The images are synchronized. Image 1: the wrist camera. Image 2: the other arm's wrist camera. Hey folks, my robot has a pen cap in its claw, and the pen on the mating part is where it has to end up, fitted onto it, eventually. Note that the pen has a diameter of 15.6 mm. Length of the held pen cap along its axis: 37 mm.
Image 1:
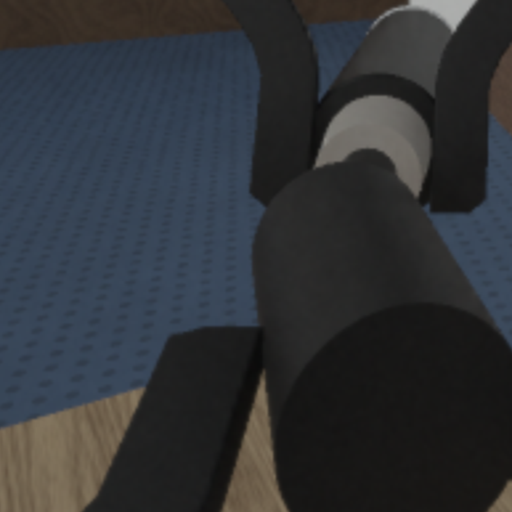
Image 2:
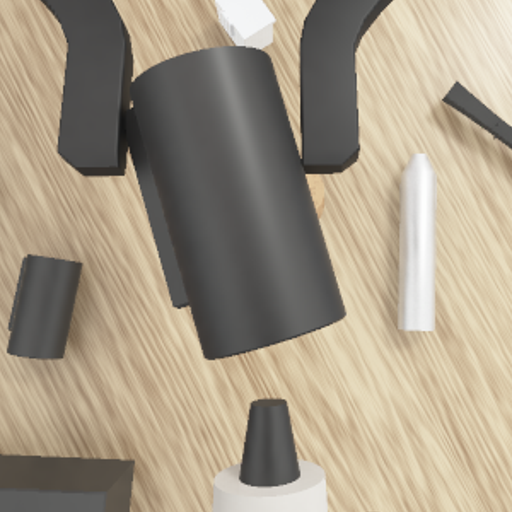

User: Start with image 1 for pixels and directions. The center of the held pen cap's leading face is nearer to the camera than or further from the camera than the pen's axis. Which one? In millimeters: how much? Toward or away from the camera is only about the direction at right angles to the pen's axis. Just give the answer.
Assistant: Further, 3 mm
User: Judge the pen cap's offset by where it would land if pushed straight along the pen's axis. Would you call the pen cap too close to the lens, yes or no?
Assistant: No
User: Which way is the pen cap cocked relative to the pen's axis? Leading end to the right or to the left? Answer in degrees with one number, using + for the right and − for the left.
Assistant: -15
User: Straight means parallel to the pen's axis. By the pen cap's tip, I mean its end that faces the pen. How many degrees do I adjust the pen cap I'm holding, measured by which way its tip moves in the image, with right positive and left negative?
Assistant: 15°
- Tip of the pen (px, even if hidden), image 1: (359, 200)
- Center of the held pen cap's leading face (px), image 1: (341, 247)
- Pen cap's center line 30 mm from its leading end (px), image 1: (390, 386)
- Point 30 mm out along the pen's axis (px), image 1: (320, 309)
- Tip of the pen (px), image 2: (268, 402)
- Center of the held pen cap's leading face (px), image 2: (277, 336)
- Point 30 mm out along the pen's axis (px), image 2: (265, 170)
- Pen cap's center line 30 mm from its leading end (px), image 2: (215, 124)
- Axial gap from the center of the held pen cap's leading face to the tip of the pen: 8 mm
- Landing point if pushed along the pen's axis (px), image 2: (278, 397)
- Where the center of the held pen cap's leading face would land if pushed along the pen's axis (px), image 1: (349, 222)
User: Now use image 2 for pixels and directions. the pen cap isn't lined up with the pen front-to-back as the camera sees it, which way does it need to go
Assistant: forward, toward the camera
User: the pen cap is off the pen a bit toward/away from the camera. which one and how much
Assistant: away, 3 mm
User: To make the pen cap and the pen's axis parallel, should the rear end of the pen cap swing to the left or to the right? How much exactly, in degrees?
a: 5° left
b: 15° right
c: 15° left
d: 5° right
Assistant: b
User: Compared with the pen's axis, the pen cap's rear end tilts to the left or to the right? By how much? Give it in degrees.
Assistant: Left, 15°
